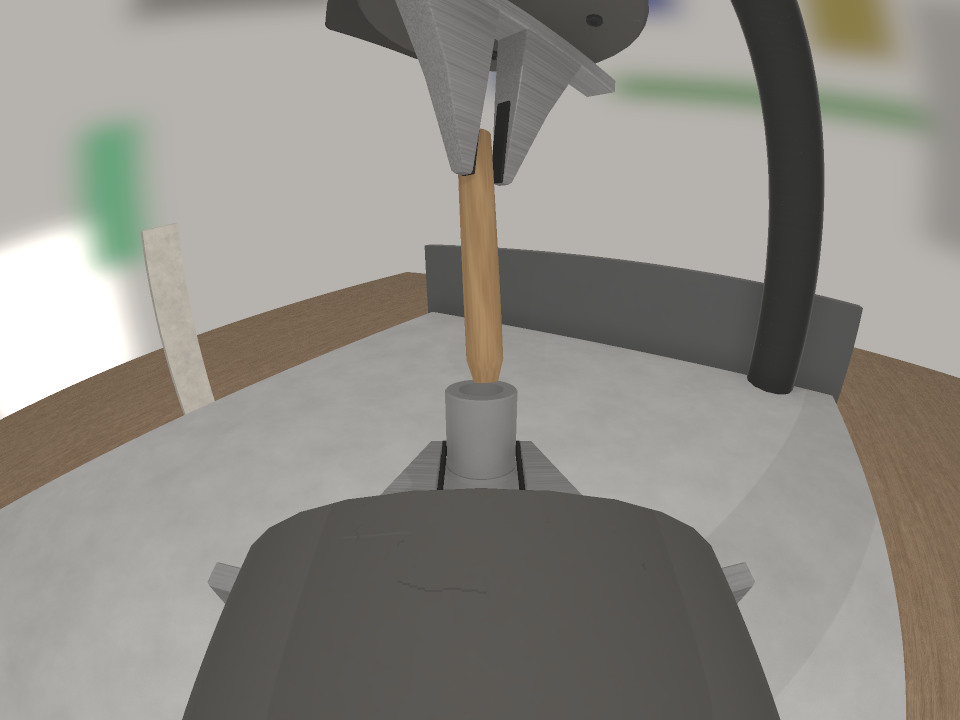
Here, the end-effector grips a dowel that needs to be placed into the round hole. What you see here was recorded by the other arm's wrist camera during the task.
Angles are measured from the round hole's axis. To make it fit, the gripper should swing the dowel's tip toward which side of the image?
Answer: Left
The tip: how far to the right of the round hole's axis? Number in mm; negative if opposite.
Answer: 1.2
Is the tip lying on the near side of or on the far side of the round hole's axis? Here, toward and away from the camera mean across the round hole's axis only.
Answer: near side
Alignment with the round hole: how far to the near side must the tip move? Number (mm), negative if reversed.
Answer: -4.0
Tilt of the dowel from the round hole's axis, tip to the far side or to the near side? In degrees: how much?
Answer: 9° to the near side
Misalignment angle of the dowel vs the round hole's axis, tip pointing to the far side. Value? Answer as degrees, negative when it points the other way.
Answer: -9
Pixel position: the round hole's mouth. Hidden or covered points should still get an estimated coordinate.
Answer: (481, 389)
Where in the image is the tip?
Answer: (485, 381)
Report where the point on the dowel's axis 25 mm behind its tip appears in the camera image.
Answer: (481, 281)
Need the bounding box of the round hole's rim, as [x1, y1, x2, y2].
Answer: [458, 382, 503, 396]
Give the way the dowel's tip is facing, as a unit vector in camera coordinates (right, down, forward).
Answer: [0.05, 1.00, 0.07]
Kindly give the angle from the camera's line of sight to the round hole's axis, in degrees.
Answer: 73
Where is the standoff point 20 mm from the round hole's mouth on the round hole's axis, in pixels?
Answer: (481, 313)
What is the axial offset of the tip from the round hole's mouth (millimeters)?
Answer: 3.3
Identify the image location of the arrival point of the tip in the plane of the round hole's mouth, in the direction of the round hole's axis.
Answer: (485, 393)
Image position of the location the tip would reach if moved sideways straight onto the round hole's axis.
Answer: (481, 376)
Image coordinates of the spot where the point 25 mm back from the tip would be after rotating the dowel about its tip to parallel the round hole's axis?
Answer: (486, 280)
